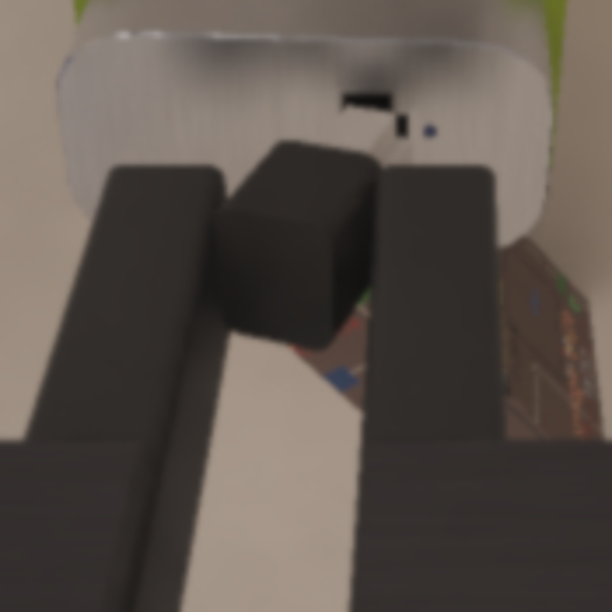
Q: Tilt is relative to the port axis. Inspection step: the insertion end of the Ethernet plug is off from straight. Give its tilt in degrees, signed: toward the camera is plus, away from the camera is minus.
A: -6°

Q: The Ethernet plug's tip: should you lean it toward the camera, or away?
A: toward

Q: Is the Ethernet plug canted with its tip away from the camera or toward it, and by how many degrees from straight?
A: Tip away from the camera, 6°

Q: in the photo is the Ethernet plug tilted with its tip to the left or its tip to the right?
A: right

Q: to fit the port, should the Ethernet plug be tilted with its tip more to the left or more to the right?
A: left

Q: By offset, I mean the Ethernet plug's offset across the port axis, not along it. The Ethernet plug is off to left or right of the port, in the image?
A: Right

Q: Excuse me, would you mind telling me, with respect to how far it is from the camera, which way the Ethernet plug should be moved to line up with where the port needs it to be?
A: Farther from the camera

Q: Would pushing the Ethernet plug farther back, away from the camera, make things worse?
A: No
